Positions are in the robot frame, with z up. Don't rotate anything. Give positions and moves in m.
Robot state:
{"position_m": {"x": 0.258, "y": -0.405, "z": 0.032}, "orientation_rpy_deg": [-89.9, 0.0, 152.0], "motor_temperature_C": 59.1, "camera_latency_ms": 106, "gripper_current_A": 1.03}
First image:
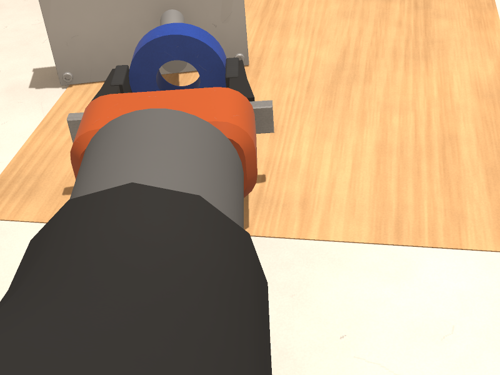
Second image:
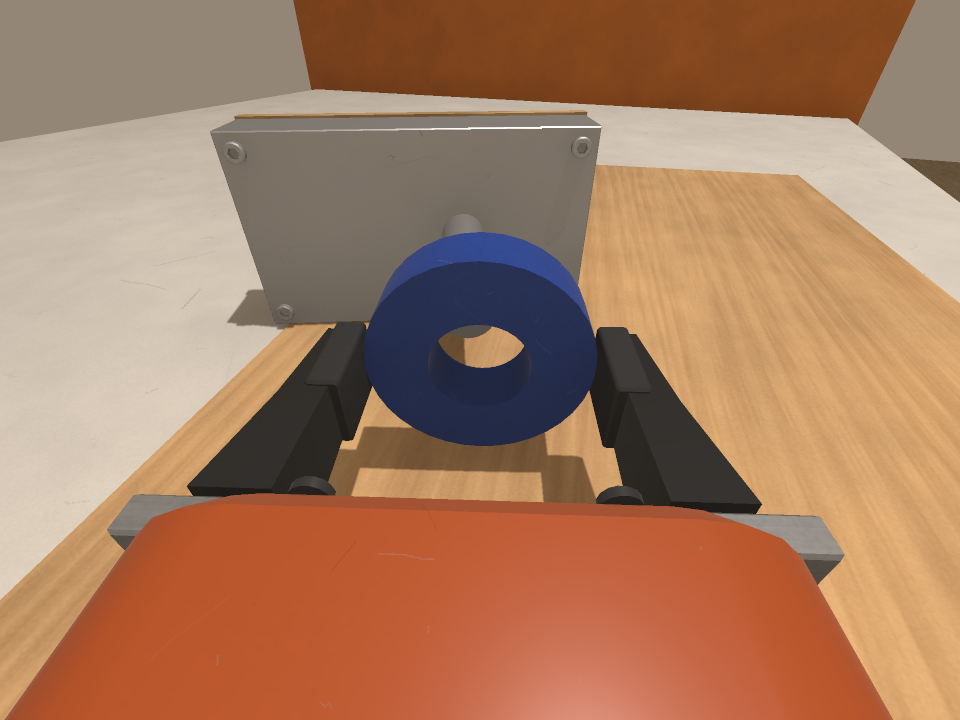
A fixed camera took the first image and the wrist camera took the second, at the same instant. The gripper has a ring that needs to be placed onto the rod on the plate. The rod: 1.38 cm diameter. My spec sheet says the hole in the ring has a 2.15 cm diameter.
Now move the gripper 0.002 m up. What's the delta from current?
{"x": 0.000, "y": 0.000, "z": 0.002}
